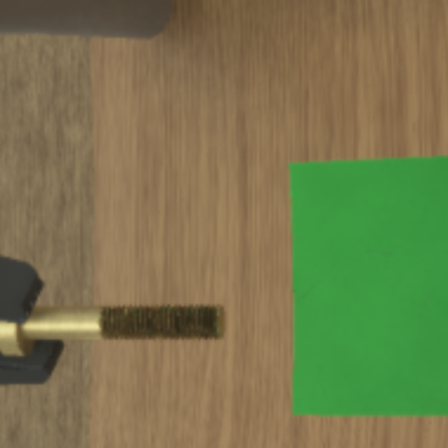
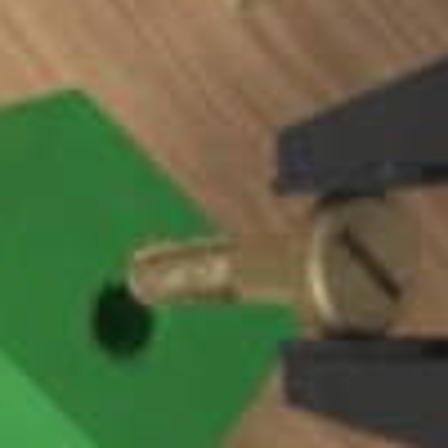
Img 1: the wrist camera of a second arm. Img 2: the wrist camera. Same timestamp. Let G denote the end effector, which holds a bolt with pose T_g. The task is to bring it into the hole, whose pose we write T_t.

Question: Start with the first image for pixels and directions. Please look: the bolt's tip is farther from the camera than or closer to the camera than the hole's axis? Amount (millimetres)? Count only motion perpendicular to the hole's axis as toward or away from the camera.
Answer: farther, 0.5 mm
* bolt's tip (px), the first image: (222, 322)

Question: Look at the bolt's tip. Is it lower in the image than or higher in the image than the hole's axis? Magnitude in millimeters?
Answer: lower, 5.2 mm

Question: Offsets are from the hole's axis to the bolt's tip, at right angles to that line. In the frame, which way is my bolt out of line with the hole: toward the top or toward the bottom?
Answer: bottom
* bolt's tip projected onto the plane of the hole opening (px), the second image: (94, 275)
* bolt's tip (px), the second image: (152, 273)
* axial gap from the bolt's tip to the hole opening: 10.9 mm
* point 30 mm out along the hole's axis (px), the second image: (311, 321)
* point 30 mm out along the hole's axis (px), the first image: (89, 286)
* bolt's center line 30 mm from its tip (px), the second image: (352, 264)
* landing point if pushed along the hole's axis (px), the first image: (301, 321)
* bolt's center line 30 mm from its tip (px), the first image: (18, 322)
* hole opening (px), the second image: (130, 319)
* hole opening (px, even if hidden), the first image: (300, 282)

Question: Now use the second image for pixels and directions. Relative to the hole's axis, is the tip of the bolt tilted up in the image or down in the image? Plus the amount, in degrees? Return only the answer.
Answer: 0.0°
